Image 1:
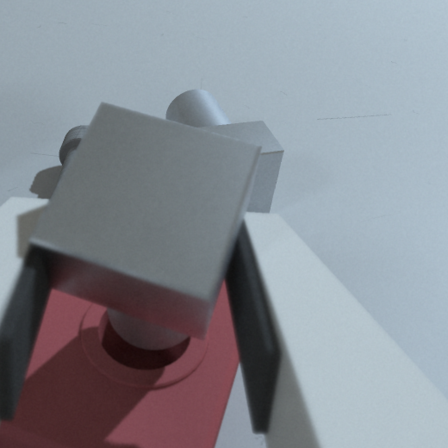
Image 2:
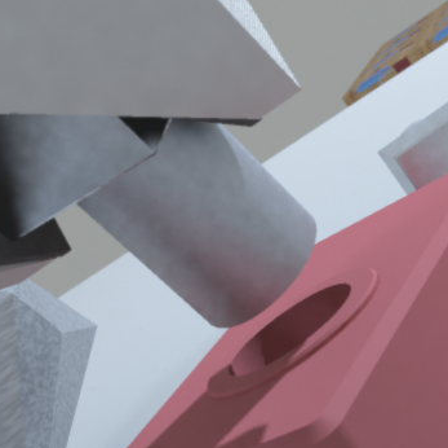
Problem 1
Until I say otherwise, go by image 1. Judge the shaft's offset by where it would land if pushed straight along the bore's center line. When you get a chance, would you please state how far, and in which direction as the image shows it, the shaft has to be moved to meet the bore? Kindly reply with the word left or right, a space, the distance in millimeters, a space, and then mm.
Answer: left 2 mm
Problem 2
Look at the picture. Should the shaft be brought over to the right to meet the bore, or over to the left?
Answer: left
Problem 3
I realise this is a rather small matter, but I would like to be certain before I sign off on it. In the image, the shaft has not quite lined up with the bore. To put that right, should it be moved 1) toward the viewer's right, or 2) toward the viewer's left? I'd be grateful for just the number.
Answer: 2
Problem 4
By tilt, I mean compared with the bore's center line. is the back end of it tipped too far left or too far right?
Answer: left
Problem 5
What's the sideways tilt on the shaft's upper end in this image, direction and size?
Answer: Left, 3°
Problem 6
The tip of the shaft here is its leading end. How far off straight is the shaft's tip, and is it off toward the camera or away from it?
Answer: 19°, away from the camera
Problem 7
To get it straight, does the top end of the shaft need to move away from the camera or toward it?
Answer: Away
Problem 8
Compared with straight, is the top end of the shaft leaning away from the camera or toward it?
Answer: Toward
